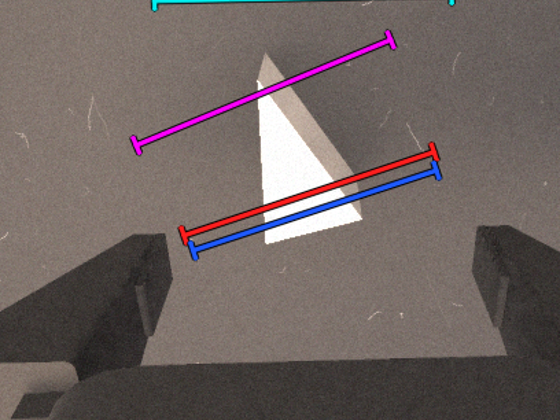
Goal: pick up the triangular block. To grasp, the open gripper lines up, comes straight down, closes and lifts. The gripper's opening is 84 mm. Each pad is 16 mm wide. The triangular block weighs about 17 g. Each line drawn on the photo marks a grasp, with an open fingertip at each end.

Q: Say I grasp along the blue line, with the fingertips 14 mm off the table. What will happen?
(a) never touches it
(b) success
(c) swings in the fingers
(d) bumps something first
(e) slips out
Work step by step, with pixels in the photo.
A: Open fingertips: (193, 250) and (436, 170)
Way in: clear.
The fingers overlap it by 11 mm from their tips.
Width at the pads: 30 mm
Once gripped, the pads press on it head-on.
Weight: about 17 g
Center of mass: (297, 164), 15 mm horizontally from the middle of where it's gripped
The pads can hold that.
Answer: b
